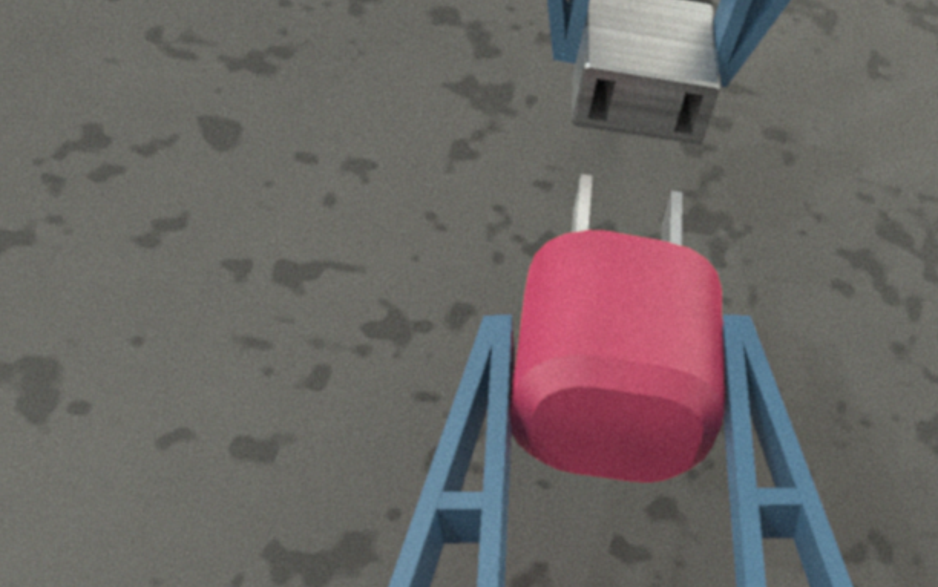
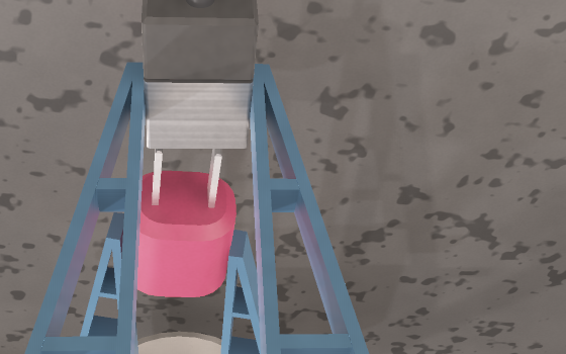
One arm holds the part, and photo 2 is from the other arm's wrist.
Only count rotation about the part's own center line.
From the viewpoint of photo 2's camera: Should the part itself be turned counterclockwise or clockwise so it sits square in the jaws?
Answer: Clockwise
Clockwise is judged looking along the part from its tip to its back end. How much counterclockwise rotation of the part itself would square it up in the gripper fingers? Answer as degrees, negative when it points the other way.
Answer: -10
